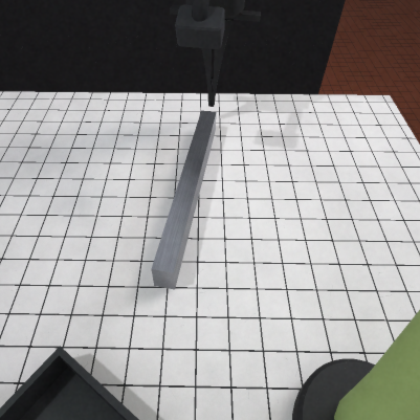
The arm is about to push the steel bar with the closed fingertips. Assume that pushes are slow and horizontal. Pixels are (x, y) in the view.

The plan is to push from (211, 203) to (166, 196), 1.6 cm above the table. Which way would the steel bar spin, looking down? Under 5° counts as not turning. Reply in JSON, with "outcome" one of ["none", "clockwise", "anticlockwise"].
{"outcome": "clockwise"}

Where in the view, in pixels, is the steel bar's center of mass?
(190, 184)
